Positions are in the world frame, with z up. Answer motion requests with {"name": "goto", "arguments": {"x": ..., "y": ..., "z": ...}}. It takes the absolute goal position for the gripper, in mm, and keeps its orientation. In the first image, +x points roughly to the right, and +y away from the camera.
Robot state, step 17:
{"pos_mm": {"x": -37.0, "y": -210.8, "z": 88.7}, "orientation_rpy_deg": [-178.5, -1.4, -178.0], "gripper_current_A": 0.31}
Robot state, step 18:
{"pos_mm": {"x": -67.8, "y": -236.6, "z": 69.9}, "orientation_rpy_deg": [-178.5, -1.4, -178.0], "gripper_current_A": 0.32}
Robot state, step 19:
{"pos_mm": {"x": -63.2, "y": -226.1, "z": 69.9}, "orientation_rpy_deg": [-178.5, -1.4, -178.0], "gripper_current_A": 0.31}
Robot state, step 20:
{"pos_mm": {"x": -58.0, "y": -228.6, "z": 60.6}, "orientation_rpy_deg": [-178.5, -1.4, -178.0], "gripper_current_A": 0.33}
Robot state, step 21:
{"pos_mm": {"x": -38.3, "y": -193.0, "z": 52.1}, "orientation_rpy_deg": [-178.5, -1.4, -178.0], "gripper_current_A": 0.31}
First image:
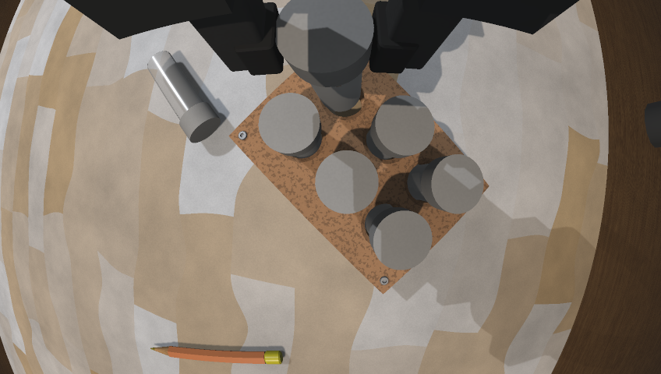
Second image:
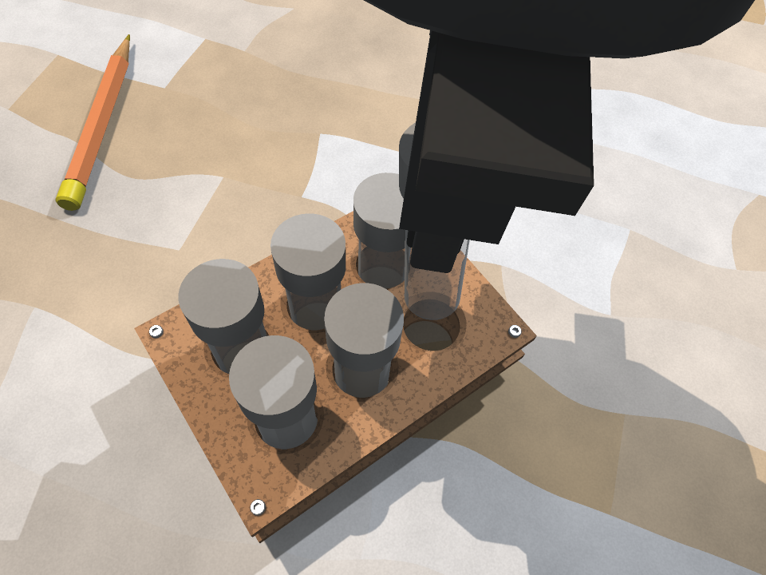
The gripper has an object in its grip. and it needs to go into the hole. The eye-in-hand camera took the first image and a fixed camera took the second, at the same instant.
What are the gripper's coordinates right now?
{"x": -38.3, "y": -193.0, "z": 52.1}
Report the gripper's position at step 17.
{"x": -37.0, "y": -210.8, "z": 88.7}
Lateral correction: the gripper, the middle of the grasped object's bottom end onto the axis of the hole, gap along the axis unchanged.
{"name": "goto", "arguments": {"x": -35.8, "y": -191.1, "z": 52.1}}
